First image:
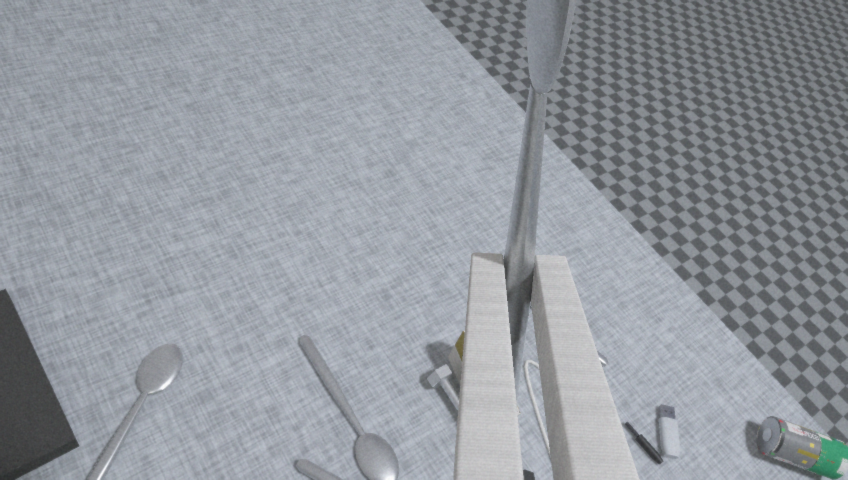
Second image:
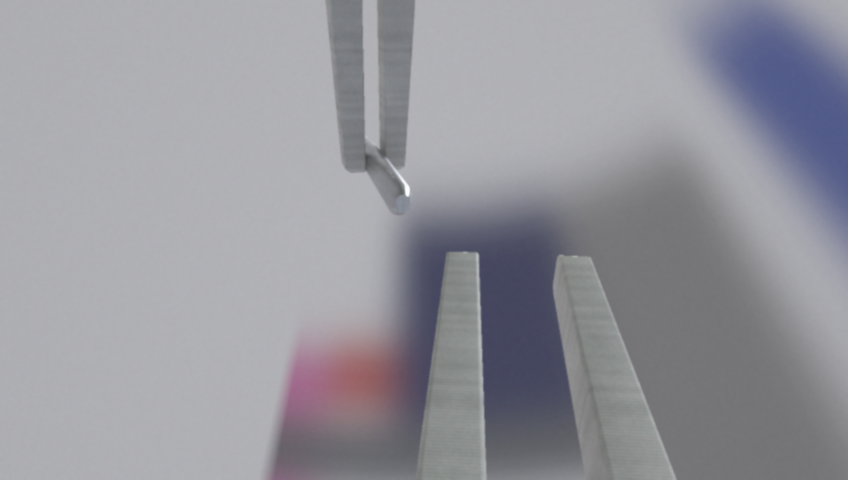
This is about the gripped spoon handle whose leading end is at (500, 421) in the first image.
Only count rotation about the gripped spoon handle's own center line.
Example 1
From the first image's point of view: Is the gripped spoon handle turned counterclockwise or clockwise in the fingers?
counterclockwise
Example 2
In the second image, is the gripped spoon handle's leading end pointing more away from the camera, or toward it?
toward
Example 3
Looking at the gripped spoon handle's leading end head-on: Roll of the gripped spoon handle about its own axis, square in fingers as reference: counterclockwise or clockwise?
clockwise
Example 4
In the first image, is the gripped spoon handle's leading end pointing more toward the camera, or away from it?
away
